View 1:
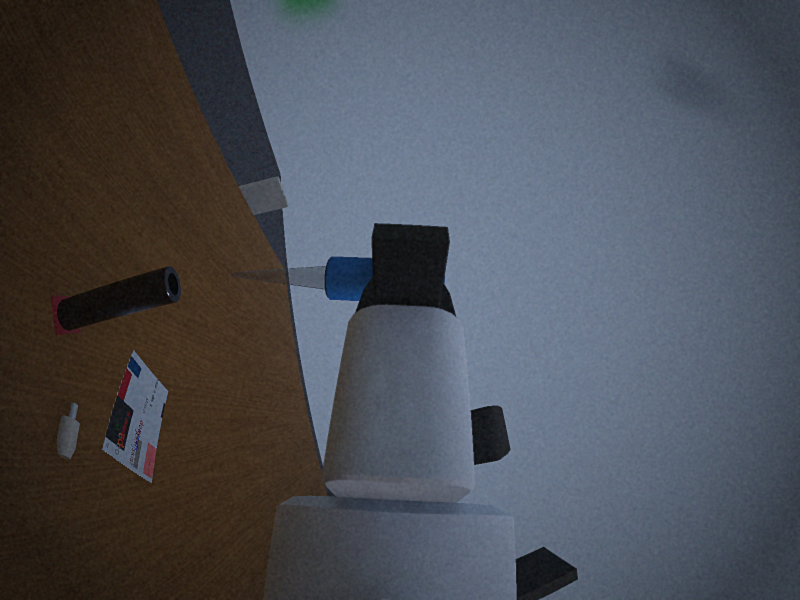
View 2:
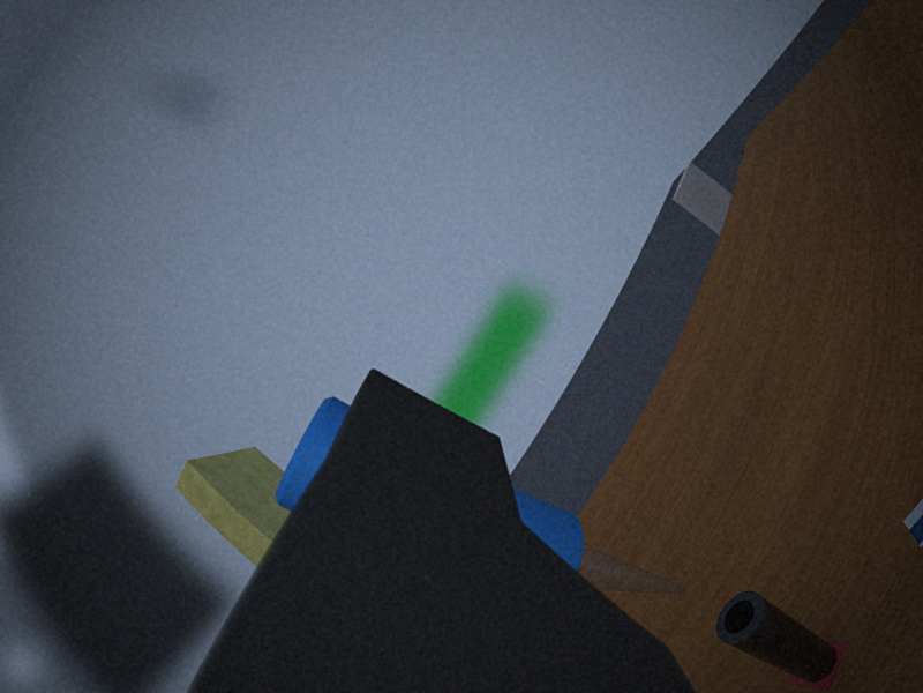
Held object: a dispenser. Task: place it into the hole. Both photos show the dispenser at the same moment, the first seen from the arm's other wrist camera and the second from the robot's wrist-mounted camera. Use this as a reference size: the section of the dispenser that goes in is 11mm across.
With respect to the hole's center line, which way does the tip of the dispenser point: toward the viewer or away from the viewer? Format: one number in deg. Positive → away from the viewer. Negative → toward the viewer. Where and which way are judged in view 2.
+18

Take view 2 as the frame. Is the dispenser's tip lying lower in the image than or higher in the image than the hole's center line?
lower

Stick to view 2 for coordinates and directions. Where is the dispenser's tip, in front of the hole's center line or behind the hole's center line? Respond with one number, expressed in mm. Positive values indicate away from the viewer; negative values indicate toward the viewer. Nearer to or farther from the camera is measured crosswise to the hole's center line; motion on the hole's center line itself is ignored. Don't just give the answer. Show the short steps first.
View 2: tip at [682, 589], hole at [738, 616]
View 1: tip at [232, 274], hole at [173, 284]
Let g be the gap along the axis, d the offset away from view 2's camera, and s the offset downward in view 2
s ≈ 2.0 mm
In view 2 it looks 19.1 mm out along the axis: 0.62 g + 0.78 d - 0.01 s = 19.1
In view 1 it looks 30.4 mm out along the axis: 0.9 g + 0.18 d - 0.39 s = 30.4
Solving: g = 35.4 mm, d = -3.6 mm
Answer: -3.6

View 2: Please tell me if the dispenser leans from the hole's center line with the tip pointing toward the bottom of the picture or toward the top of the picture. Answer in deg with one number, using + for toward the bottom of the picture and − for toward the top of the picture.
-10
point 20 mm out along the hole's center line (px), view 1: [206, 275]
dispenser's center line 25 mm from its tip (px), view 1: [276, 276]
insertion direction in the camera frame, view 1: [-0.95, 0.20, -0.23]
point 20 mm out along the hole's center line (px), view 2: [708, 597]
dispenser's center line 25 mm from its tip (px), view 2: [630, 578]
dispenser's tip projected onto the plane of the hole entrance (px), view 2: [741, 625]
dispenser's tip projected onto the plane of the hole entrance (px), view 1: [171, 289]

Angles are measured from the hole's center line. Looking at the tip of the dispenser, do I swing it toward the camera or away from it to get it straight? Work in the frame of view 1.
Toward

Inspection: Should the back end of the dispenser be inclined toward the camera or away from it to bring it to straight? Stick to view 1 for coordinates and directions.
The back end should be inclined 17° away from the camera.
